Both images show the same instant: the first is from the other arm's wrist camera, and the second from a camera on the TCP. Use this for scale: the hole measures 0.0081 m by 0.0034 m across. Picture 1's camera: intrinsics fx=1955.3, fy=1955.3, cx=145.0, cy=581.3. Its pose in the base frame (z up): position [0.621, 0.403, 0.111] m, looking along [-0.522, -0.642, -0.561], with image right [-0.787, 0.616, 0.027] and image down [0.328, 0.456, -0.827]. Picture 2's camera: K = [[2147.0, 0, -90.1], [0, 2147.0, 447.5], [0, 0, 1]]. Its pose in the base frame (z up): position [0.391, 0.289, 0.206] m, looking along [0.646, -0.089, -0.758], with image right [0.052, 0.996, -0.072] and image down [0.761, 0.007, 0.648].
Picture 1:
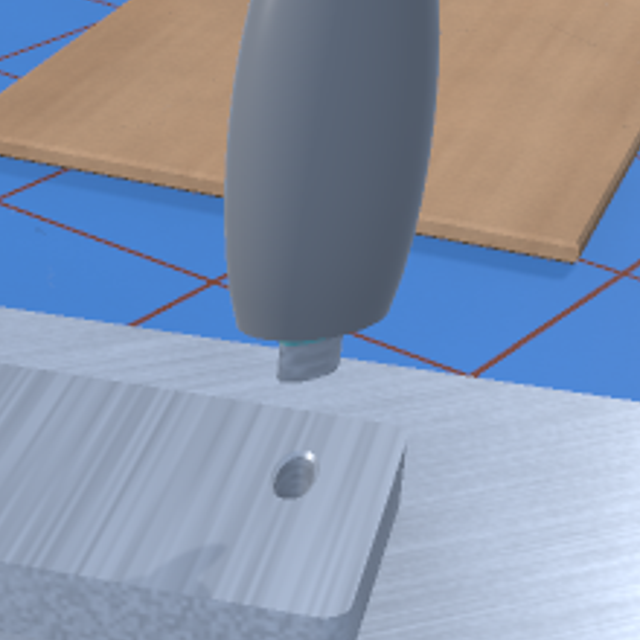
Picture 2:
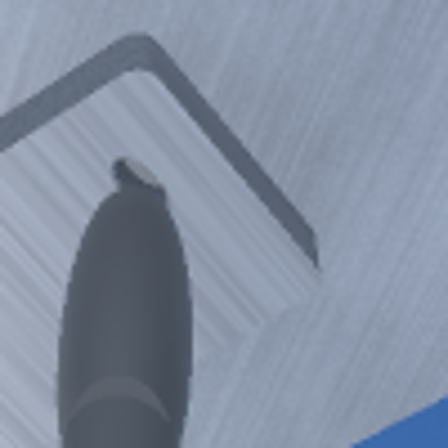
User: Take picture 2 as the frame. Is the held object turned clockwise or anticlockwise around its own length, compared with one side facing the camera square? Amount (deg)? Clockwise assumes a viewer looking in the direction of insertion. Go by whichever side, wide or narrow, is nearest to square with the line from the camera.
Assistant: 3° anticlockwise
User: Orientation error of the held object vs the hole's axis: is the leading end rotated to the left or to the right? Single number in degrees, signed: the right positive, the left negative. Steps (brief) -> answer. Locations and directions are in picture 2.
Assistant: Leading end at x=133, y=229
30 mm back along its center line: x=121, y=405
If it were straight, that would be at x=136, y=422
The difference has a component of 13.9 px to the left
At about 11.39 px/mm, that's 13.9 / 11.39 = 1.2 mm
Its rear end leans asin(1.2 / 30) = 2° that way, so its leading end points to the right
Final answer: 2
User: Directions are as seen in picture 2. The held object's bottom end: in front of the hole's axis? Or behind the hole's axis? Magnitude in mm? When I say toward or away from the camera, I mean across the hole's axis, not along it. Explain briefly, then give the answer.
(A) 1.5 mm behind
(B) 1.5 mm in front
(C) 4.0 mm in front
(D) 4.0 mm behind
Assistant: Picture 2: leading end at x=133, y=229, hole at x=142, y=188
Picture 1: leading end at x=308, y=373, hole at x=294, y=474
Let g be the gap along the axis, d the offset away from picture 2's camera, and s the offset to the right in picture 2
s ≈ -0.9 mm
In picture 2 it looks 4.0 mm out along the axis: 0.55 g + 0.83 d = 4.0
In picture 1 it looks 9.1 mm out along the axis: 0.86 g - 0.37 d - 0.36 s = 9.1
Solving: g = 9.6 mm, d = -1.5 mm
Final answer: B
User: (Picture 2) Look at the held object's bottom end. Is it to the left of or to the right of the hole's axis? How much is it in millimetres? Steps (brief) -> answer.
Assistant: Leading end at x=133, y=229, hole at x=142, y=188
Gap along the axis ≈ 9.5 mm
Pushed straight in, it lands at x=133, y=175
Its miss has a component of 8.5 px to the left
Scale that way ≈ 9.8 px/mm
Offset = 8.5 / 9.8 = 0.9 mm
Final answer: 0.9 mm left
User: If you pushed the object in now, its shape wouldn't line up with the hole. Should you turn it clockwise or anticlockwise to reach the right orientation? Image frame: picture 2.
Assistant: Turn it anticlockwise.
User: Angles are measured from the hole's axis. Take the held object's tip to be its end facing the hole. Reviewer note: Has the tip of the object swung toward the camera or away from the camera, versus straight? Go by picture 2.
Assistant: The tip has swung 4° away from the camera.
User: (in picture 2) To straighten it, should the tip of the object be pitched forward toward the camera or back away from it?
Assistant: The tip should be pitched forward toward the camera.
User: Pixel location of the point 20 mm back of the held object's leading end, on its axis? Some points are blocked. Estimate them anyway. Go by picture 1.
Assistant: x=330, y=155
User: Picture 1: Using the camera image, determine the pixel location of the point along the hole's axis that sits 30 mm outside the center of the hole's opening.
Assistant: x=320, y=163
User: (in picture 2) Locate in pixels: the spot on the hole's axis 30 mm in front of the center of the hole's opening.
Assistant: x=145, y=369
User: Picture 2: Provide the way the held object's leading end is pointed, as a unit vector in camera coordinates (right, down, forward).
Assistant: [0.12, -0.60, 0.79]
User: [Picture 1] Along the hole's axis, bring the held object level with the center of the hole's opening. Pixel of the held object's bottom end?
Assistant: x=300, y=465
